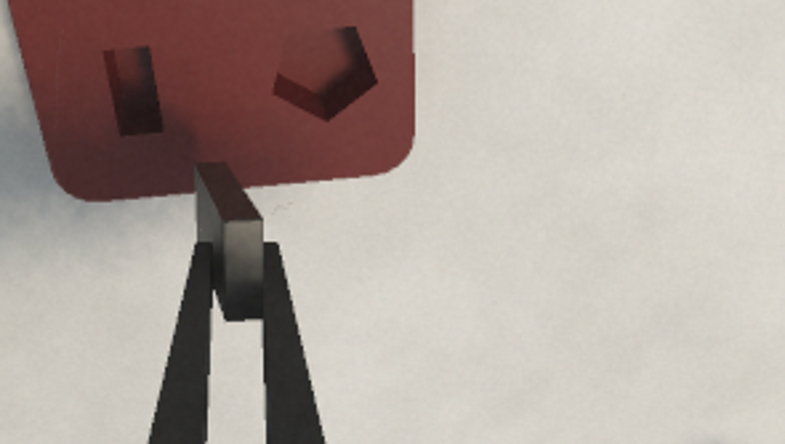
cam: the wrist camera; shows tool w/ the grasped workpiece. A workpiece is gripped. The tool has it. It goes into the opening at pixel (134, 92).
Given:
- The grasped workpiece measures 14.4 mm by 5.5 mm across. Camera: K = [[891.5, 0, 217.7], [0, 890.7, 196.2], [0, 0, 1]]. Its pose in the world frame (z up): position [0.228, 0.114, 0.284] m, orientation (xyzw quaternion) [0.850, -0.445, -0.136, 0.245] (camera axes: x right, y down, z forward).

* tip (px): (210, 201)
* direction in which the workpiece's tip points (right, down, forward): [-0.12, -0.24, 0.96]
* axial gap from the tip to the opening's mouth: 14 mm
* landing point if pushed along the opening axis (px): (212, 160)
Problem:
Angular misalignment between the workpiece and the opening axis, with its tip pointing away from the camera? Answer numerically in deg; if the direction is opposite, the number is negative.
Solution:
19
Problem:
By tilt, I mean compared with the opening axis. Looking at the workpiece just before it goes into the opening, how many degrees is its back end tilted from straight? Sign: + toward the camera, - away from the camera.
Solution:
+19°
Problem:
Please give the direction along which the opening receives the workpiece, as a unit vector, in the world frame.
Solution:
[0.00, 0.00, -1.00]
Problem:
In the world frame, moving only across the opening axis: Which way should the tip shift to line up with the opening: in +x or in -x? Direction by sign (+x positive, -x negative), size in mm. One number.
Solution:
4
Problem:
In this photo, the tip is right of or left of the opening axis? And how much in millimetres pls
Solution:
16 mm right
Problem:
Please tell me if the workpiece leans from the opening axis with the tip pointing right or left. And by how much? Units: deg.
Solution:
5 degrees left
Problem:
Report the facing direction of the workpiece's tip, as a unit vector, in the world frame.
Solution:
[-0.34, -0.07, -0.94]
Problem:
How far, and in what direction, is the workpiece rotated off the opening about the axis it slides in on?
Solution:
6 degrees clockwise
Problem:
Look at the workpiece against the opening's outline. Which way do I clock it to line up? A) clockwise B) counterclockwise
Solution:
B
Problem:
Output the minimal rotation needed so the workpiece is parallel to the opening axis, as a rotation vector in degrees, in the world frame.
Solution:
[4, -20, 0]
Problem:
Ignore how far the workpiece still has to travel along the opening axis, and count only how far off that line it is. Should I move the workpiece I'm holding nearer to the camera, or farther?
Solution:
I should move it nearer.
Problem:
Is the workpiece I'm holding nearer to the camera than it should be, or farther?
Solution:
It's farther than it should be.
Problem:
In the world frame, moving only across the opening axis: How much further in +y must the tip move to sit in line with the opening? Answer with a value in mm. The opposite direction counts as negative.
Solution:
20
